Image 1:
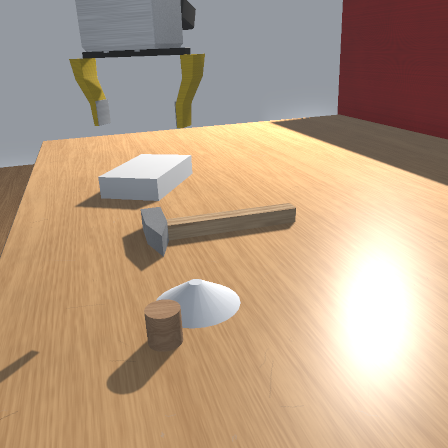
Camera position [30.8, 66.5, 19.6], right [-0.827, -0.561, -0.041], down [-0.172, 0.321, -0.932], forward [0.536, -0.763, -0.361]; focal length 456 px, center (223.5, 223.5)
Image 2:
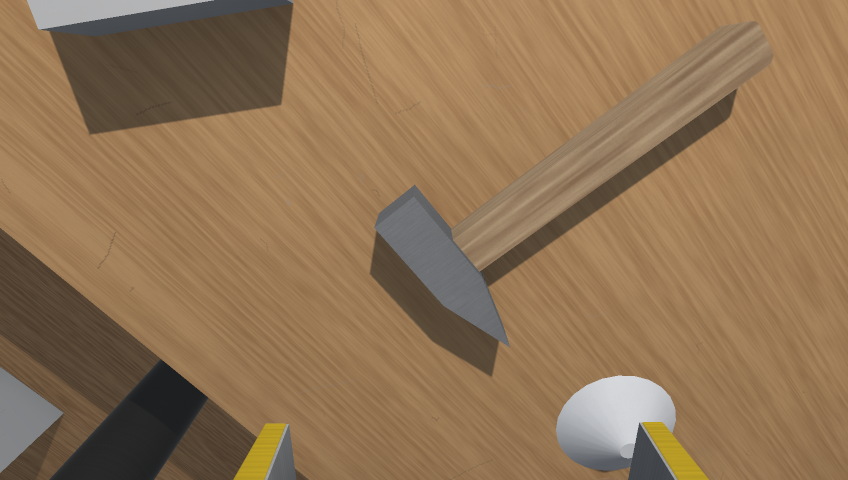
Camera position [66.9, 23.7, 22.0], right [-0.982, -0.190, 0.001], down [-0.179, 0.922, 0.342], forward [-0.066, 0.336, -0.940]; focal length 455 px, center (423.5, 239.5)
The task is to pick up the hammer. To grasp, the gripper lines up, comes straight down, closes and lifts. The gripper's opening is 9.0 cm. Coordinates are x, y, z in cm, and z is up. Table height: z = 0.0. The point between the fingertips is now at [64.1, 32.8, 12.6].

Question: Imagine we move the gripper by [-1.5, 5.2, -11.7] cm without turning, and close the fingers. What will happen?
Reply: The fingers miss it, and close on air.
